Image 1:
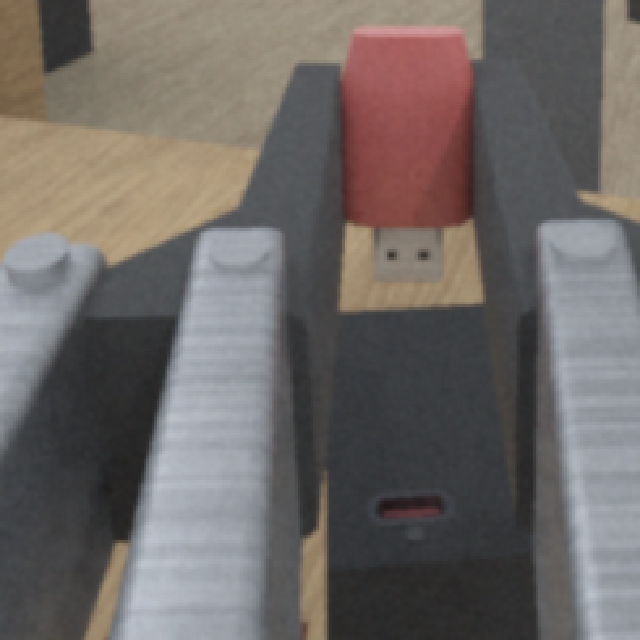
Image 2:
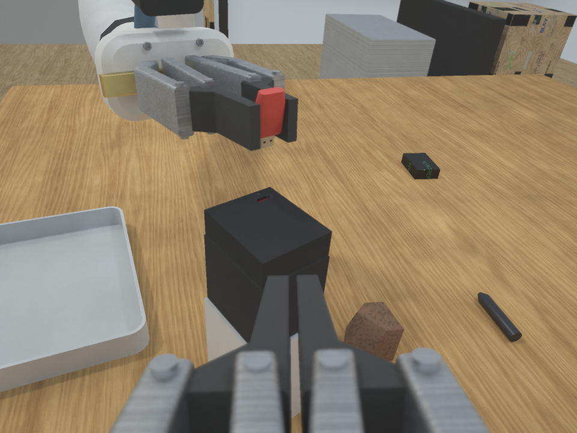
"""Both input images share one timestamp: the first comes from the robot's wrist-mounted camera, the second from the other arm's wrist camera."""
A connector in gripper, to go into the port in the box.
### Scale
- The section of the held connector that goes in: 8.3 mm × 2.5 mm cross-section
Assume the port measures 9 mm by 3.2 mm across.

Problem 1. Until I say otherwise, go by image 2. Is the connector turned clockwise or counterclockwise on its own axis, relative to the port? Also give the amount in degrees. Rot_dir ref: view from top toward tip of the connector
Clockwise, 4 deg
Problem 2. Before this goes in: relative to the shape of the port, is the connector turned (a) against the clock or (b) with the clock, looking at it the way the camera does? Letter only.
b
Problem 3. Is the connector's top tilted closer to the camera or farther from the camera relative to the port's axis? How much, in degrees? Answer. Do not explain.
Closer, 6 deg
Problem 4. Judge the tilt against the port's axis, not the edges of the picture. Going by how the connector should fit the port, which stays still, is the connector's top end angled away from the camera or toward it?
The top end is angled 6 degrees toward the camera.
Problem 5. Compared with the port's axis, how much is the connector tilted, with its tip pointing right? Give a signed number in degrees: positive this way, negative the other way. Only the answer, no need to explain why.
-3
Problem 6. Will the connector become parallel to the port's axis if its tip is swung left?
No
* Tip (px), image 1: (407, 278)
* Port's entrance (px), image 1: (411, 507)
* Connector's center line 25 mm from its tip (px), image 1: (407, 62)
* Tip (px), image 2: (265, 146)
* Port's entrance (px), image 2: (263, 198)
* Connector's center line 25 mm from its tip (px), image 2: (270, 98)
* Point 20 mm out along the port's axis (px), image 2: (265, 164)
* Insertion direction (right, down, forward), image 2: [-0.07, 0.82, 0.57]
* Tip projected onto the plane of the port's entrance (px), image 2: (263, 198)
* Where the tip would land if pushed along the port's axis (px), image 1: (411, 507)
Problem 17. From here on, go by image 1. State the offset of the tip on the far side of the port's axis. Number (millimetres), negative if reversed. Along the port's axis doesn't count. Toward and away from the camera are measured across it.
0.0
